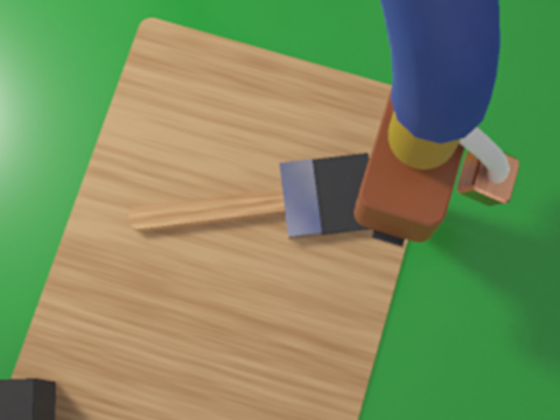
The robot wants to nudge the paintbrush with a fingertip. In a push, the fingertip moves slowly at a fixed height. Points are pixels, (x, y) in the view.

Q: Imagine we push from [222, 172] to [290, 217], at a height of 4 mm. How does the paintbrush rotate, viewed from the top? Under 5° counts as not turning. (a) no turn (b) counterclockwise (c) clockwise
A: b
